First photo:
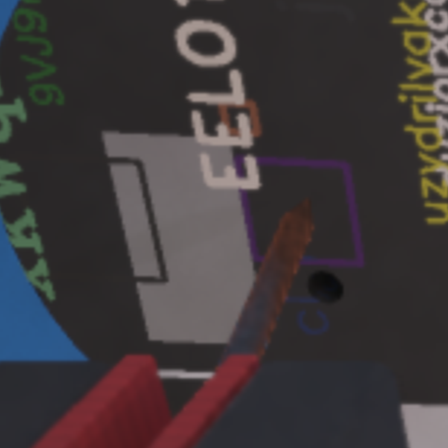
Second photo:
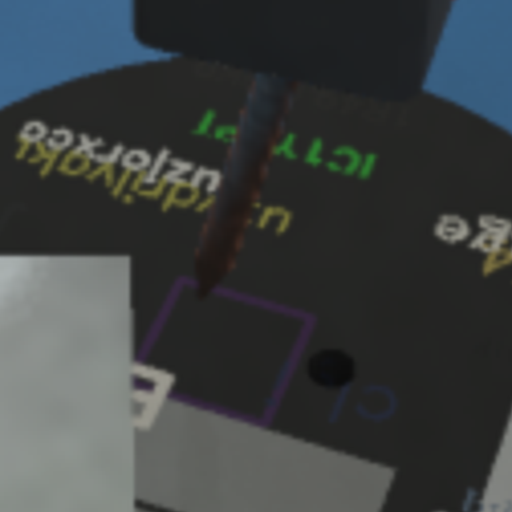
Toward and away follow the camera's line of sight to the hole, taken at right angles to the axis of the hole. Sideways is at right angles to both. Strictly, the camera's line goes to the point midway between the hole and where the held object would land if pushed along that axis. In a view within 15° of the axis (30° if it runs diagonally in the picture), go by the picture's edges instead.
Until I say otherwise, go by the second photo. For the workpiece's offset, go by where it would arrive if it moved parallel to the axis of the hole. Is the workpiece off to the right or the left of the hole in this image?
The left

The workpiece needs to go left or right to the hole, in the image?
Right

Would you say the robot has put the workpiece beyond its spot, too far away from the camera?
Yes

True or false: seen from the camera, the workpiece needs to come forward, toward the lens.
True

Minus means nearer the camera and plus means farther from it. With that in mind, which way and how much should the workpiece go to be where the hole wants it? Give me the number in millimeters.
-3.9 mm

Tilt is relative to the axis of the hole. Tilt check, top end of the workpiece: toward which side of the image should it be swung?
Left
